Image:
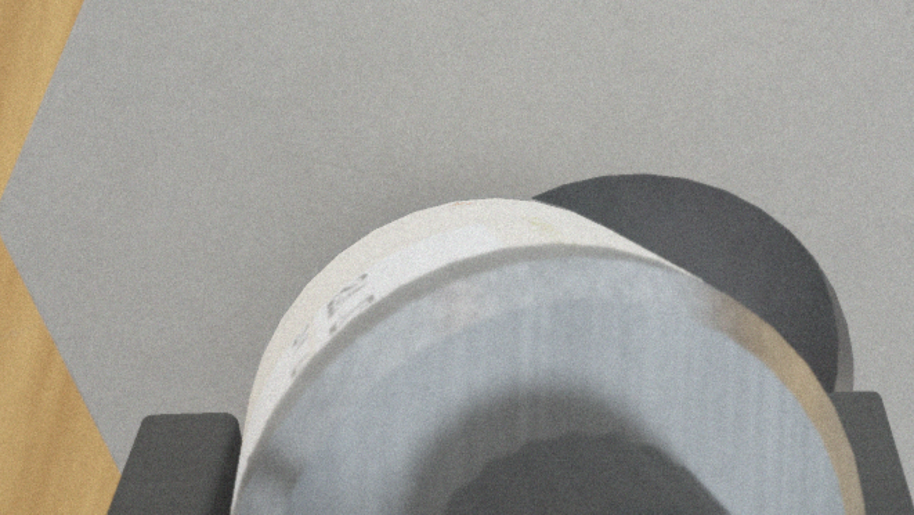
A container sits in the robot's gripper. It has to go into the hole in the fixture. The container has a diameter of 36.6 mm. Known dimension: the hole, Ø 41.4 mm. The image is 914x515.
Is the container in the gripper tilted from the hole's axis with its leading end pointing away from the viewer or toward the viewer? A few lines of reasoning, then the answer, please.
If it were straight, the container would be seen about 26° from end-on
It's seen about 17° from end-on
Its tail end leans 26 - 17 = 9° toward the viewer, so its leading end points away from the viewer
So: away
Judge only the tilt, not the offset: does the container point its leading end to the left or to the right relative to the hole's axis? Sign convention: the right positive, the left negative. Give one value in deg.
-10
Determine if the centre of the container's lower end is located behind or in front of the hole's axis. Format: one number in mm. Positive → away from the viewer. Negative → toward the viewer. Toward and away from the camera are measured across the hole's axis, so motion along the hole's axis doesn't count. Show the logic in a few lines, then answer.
Leading end at (479, 409), hole at (630, 395)
Gap along the axis ≈ 5.2 mm
Pushed straight in, it lands at (480, 382)
Its miss has a component of 29.7 px toward the viewer
Scale that way ≈ 10.41 px/mm
Offset = 29.7 / 10.41 = 2.9 mm
So: -2.9
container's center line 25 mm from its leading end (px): (530, 510)
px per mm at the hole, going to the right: 11.1
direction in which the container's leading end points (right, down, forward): [-0.29, -0.04, 0.96]
